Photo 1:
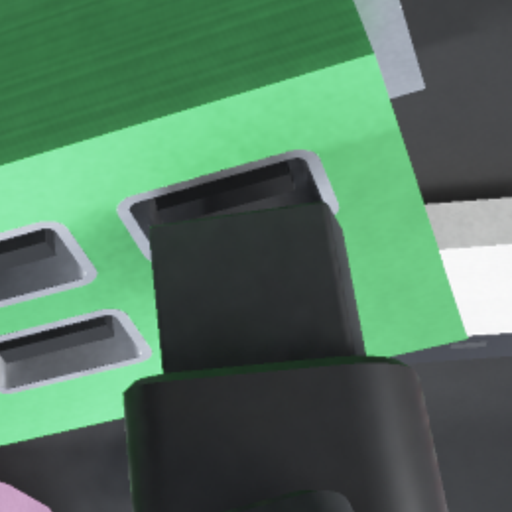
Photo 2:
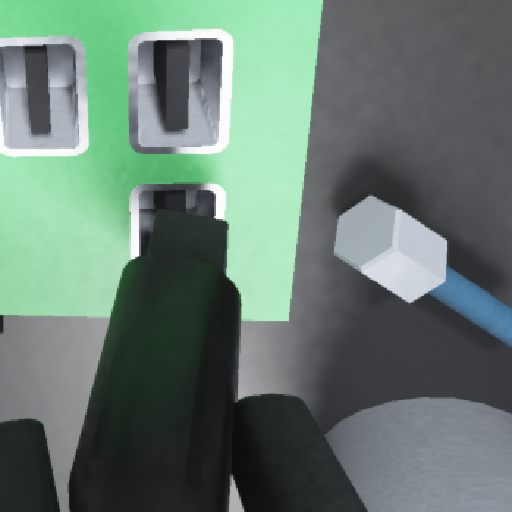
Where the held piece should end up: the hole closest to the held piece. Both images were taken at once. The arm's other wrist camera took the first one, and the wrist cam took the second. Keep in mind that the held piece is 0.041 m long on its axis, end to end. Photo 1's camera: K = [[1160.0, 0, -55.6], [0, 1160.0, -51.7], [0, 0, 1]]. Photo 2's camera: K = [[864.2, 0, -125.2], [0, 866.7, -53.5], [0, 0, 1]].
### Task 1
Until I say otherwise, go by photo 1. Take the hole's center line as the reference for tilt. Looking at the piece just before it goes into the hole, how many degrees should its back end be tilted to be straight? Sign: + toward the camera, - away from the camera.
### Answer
+16°

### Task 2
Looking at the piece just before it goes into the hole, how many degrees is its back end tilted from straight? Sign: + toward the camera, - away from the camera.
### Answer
-16°

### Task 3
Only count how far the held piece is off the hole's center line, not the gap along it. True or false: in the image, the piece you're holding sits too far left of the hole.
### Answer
False

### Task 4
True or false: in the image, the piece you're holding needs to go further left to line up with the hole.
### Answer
True

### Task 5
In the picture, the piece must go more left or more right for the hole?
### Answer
More left

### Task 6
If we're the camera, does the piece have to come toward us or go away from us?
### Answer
away from us

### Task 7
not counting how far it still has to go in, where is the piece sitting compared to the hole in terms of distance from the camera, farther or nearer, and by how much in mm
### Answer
nearer, 1.3 mm

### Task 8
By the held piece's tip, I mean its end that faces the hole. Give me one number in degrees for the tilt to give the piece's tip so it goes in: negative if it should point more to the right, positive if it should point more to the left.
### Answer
+5°

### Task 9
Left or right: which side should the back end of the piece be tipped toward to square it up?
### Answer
Right

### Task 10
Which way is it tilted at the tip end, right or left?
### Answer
right
